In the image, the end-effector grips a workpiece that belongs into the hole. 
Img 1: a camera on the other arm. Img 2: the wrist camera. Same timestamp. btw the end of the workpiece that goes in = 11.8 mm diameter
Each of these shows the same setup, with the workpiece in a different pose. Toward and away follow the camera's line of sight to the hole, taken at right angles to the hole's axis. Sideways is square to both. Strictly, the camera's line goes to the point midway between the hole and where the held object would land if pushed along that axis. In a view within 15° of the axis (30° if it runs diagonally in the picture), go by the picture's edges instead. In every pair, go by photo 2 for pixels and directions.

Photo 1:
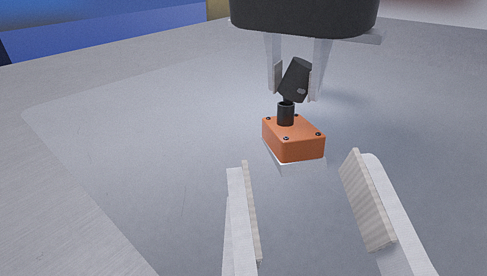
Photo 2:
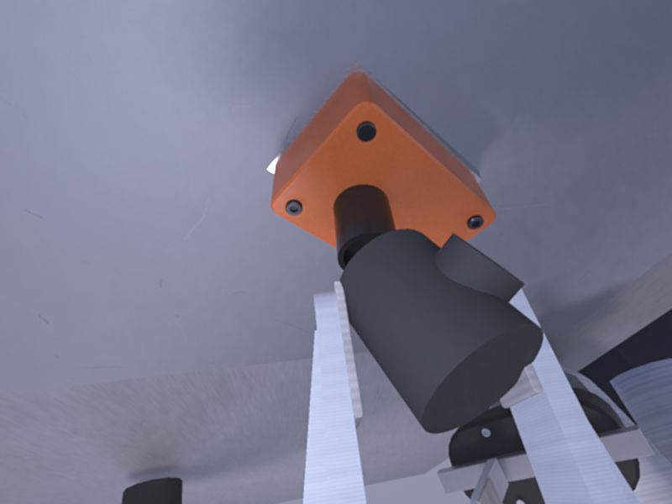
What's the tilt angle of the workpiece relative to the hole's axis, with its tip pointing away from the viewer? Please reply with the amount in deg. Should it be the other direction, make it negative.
4.1
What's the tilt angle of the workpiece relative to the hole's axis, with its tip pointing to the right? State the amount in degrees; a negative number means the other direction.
-24.2
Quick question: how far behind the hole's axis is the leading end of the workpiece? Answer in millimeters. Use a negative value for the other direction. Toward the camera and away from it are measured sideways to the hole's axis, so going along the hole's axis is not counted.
0.0
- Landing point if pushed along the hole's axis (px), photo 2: [370, 256]

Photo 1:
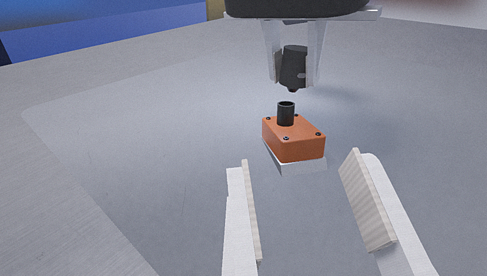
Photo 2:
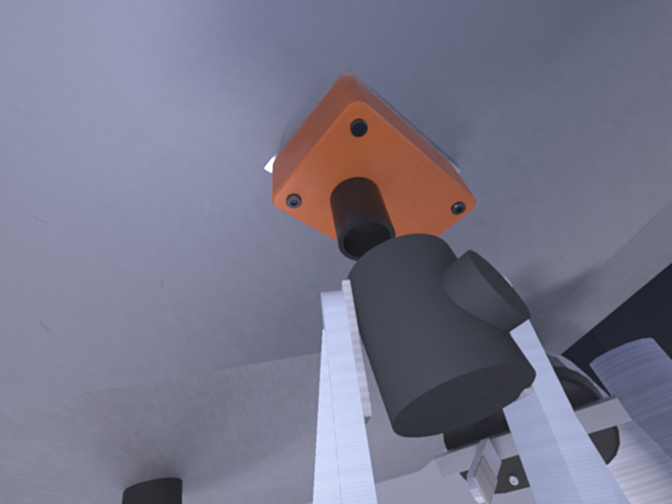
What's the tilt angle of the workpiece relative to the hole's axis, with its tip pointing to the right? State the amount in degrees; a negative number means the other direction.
-6.4
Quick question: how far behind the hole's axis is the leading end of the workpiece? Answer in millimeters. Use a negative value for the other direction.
-3.3
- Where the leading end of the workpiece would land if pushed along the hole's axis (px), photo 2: [379, 227]

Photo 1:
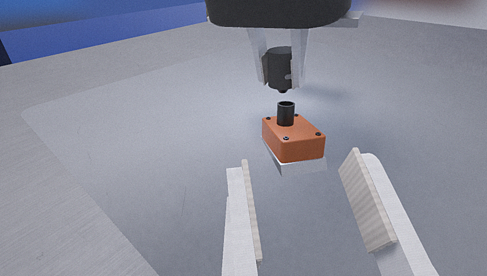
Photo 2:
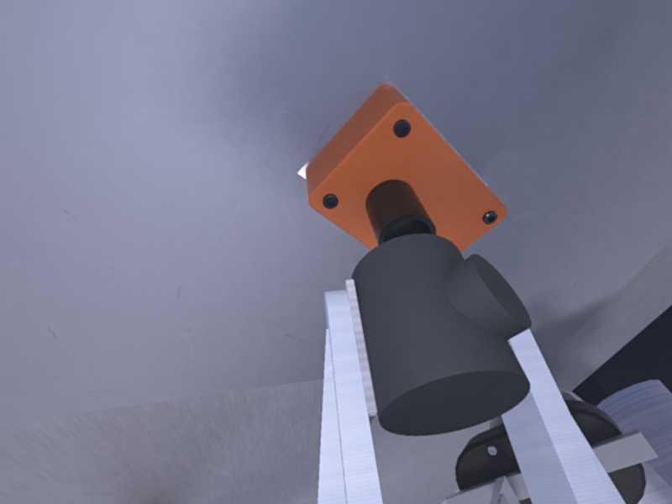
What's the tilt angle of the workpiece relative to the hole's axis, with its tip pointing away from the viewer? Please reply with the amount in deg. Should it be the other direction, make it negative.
-5.8
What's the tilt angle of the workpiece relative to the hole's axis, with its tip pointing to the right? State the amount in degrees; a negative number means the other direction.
2.0
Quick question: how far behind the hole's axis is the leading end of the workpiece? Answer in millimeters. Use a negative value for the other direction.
-4.4
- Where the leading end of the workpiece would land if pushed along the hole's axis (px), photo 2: [389, 232]
